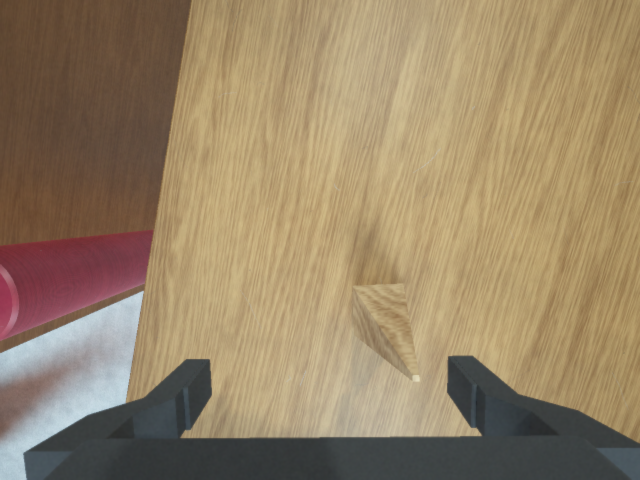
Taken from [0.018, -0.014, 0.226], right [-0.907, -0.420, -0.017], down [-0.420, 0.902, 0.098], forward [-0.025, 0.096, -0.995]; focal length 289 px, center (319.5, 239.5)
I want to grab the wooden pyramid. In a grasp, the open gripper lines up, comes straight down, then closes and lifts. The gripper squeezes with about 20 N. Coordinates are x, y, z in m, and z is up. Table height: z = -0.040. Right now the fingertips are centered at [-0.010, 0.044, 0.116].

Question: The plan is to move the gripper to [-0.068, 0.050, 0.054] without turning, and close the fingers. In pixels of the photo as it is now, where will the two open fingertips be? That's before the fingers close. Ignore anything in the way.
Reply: [331, 366] and [483, 364]

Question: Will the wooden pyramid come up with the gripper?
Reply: Yes.
